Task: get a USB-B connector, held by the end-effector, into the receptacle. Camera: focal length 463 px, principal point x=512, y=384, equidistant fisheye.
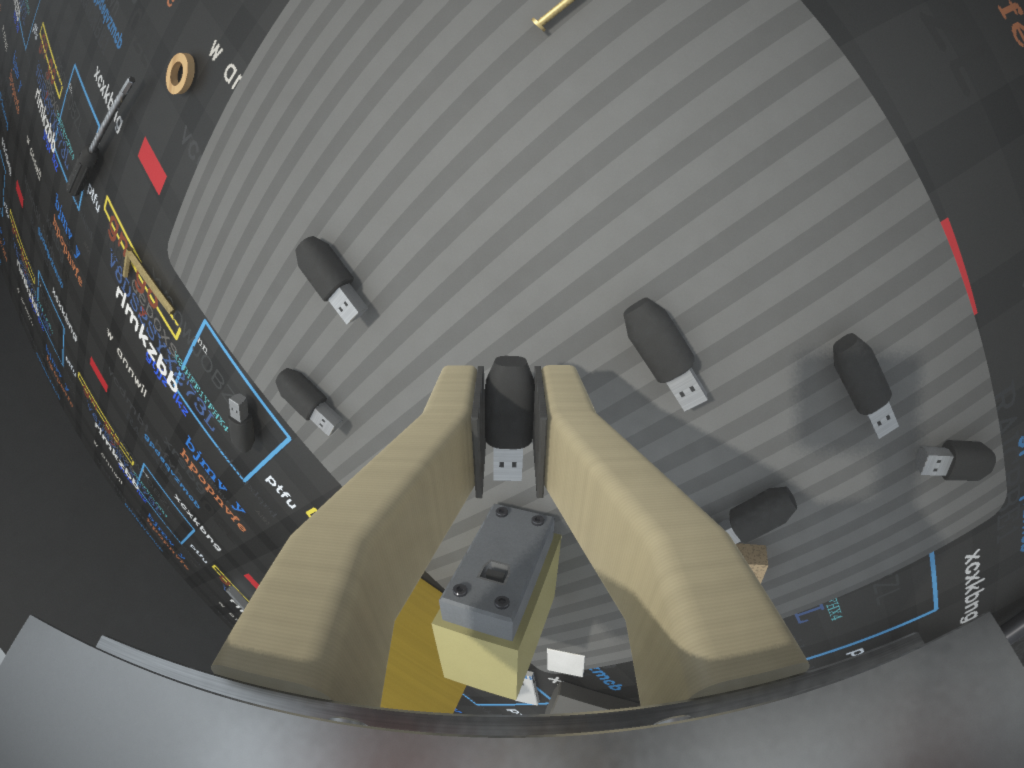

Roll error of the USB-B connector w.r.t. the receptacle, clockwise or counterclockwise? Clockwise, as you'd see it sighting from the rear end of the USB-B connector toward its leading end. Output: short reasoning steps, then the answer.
Across its leading end, its midline runs from x=493, y=473 to x=521, y=474
Matched to the receptacle, that would run from x=494, y=471 to x=520, y=476
So it's rolled about 19° counterclockwise
Answer: counterclockwise
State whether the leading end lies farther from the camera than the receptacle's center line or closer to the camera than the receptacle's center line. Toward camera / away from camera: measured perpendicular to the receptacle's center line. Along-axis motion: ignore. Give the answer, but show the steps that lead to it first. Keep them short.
Leading end at x=507, y=474, receptacle at x=495, y=571
Gap along the axis ≈ 42.9 mm
Pushed straight in, it lands at x=507, y=568
Its miss has a component of 3.2 px farther from the camera
Scale that way ≈ 2.18 px/mm
Offset = 3.2 / 2.18 = 1.5 mm
Answer: farther
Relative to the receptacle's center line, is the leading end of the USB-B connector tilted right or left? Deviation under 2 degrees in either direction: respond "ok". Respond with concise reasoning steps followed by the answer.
Leading end at x=507, y=474
30 mm back along its center line: x=510, y=378
If it were straight, that would be at x=507, y=382
The difference has a component of 2.9 px right
At about 3.88 px/mm, that's 2.9 / 3.88 = 0.7 mm
Its rear end leans asin(0.7 / 30) = 1° that way, so its leading end points left
Answer: ok
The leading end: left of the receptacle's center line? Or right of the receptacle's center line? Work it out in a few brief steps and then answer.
Leading end at x=507, y=474, receptacle at x=495, y=571
Gap along the axis ≈ 42.9 mm
Pushed straight in, it lands at x=507, y=568
Its miss has a component of 12.1 px right
Scale that way ≈ 2.89 px/mm
Offset = 12.1 / 2.89 = 4.2 mm
Answer: right
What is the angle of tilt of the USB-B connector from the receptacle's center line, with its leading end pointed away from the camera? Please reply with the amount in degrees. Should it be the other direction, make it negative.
-4
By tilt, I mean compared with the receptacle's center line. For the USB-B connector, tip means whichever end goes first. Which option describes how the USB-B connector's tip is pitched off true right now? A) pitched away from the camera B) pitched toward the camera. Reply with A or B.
B
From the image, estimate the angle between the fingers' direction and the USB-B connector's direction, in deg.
95 degrees
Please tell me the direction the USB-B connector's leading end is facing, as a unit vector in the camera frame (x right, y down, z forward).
[-0.03, 0.92, 0.40]
